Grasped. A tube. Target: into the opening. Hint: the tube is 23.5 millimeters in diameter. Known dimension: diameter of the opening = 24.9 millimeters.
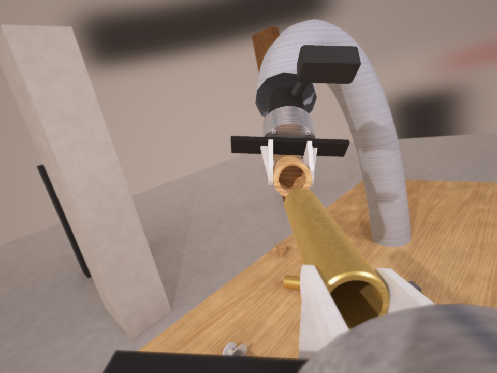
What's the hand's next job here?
Move the tube 1.6 mm to the right and 4.9 mm toward the top of the picture. Then guide it straight in.
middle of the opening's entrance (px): [292, 179]
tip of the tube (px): [300, 203]
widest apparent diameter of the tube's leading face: 33 px
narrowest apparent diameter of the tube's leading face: 31 px
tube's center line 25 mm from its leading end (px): [307, 215]
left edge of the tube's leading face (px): [284, 203]
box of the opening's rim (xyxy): [279, 166, 306, 192]
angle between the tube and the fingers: 0°
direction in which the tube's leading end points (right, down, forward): [0.03, -0.24, 0.97]
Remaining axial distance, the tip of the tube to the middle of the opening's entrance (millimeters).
Can't tell exactly when looking along the axis: probably 43 to 69 mm. A side view would settle it.
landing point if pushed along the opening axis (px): [290, 184]
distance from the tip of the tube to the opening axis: 5.1 mm
